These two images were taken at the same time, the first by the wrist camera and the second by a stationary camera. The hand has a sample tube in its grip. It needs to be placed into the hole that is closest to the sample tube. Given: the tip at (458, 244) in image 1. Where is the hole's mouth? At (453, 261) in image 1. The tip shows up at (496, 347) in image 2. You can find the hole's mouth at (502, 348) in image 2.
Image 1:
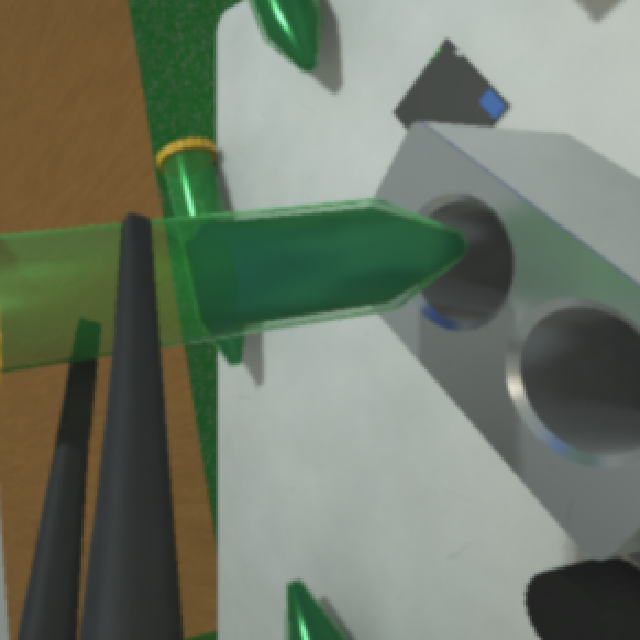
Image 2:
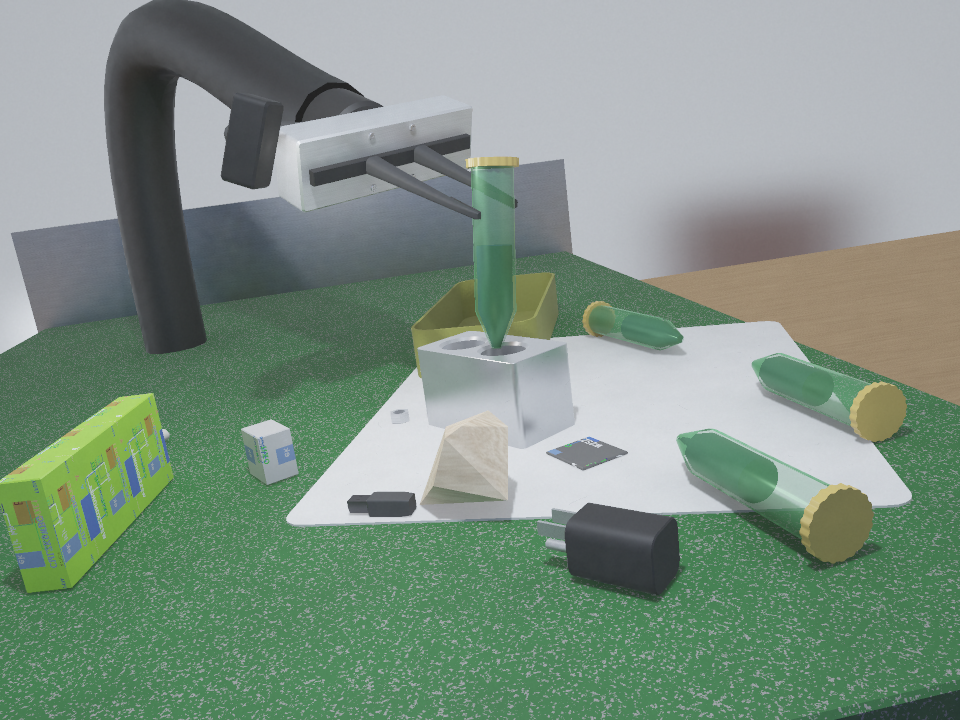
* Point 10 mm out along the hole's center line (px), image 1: (422, 262)
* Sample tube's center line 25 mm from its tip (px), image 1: (370, 255)
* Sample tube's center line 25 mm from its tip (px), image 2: (495, 308)
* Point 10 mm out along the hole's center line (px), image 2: (501, 333)
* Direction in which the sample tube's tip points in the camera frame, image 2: [0.03, 0.98, 0.18]
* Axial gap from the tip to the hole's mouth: 0.19 cm
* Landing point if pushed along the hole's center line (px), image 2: (496, 350)
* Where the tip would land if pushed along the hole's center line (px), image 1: (464, 244)
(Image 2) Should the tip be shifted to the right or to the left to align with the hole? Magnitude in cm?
0.40 cm right
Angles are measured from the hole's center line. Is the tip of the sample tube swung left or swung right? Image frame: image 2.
It's swung left.
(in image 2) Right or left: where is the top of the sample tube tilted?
right
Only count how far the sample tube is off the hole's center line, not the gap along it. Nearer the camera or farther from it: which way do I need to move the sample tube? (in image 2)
Farther from it.
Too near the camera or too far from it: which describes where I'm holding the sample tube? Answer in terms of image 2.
Too near the camera.
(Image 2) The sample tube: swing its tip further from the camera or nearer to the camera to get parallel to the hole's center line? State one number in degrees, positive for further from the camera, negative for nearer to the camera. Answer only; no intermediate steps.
5
